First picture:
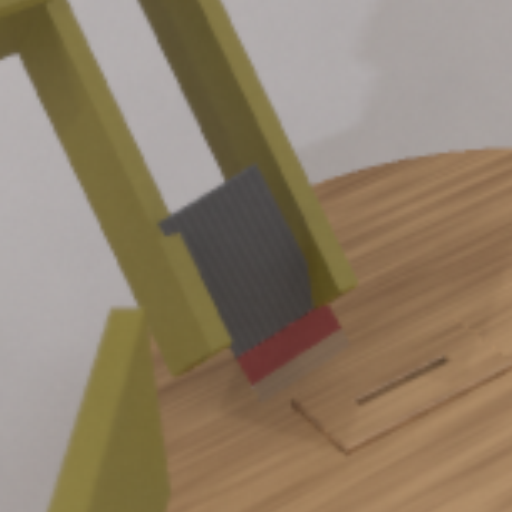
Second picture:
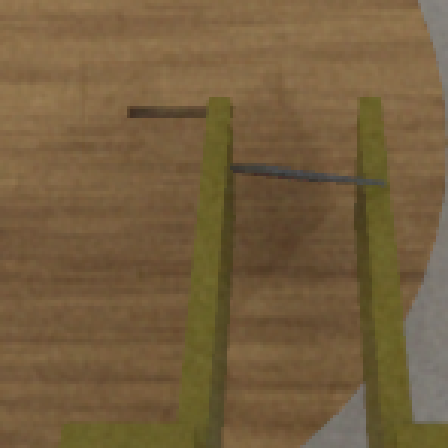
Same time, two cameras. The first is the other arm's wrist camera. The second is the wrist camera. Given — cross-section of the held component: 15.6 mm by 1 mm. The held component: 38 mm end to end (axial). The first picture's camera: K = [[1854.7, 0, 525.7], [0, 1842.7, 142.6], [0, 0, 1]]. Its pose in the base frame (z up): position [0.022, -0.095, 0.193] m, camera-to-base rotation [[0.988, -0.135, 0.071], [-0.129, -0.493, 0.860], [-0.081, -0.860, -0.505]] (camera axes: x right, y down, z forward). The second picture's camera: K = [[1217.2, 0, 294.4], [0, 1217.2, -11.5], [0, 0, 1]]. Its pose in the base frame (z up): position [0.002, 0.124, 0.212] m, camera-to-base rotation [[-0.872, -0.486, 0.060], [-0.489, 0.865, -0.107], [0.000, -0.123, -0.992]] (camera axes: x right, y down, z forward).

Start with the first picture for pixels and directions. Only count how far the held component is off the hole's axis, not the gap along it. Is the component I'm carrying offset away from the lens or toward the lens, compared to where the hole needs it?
It's offset away from the lens.

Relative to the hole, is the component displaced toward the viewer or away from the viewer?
Away from the viewer

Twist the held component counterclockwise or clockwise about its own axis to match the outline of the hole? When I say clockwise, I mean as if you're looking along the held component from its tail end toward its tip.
counterclockwise

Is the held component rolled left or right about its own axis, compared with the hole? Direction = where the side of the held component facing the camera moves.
left

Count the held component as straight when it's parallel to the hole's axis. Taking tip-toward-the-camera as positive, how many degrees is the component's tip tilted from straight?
-8 degrees

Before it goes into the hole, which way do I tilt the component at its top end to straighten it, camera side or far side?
Far side

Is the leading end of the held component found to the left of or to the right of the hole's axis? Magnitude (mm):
left, 14.2 mm

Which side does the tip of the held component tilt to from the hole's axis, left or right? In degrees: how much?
right, 13°

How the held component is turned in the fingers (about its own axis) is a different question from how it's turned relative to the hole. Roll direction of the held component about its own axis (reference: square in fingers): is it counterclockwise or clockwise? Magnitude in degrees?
clockwise, 7°

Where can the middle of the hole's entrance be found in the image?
(403, 379)

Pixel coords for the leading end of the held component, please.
(305, 372)

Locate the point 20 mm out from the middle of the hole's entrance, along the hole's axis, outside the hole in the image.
(387, 270)

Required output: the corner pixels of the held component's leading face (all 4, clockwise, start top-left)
(259, 399), (347, 342), (350, 345), (262, 403)

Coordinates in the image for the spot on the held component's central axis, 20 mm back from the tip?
(255, 281)

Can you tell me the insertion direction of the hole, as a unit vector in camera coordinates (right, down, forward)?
[0.08, 0.86, 0.50]

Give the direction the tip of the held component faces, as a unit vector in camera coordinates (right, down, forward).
[0.28, 0.73, 0.62]

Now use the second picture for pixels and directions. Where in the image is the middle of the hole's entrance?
(180, 112)

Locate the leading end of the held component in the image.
(254, 171)

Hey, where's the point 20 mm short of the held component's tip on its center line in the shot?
(288, 173)

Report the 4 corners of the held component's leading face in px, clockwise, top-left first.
(204, 162), (303, 174), (303, 181), (203, 168)

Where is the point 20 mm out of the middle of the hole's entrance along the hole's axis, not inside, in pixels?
(167, 109)

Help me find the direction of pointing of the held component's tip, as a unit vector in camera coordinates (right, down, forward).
[-0.26, 0.13, 0.96]

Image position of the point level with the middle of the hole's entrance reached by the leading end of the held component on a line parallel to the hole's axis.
(254, 171)

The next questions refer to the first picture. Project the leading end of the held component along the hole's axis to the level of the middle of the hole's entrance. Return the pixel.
(307, 384)
